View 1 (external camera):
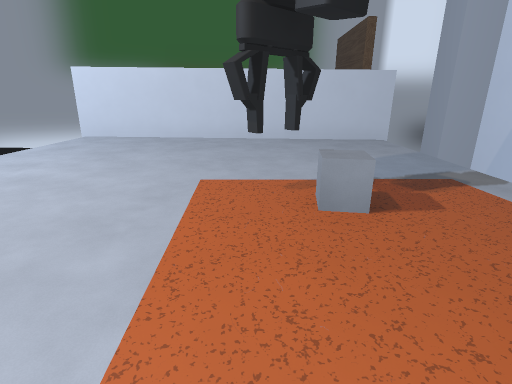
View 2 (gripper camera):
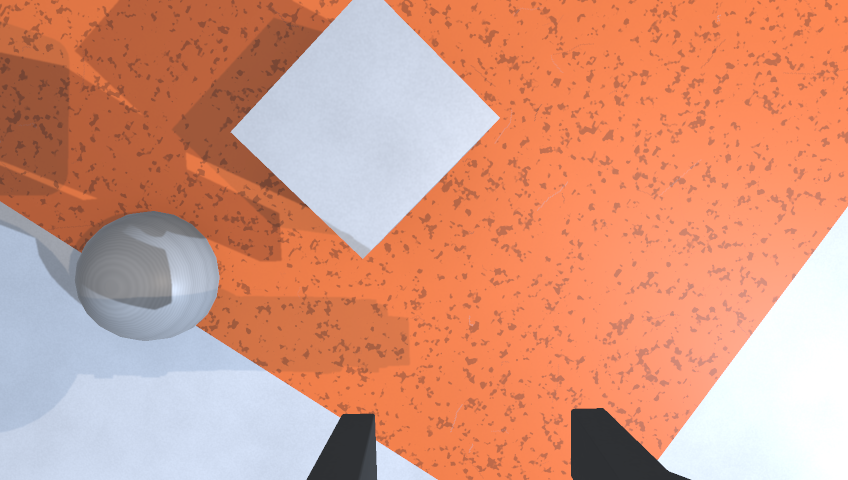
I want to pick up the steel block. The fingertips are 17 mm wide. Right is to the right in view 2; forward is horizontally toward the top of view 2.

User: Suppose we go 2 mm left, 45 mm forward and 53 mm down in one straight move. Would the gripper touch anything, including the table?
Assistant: Yes
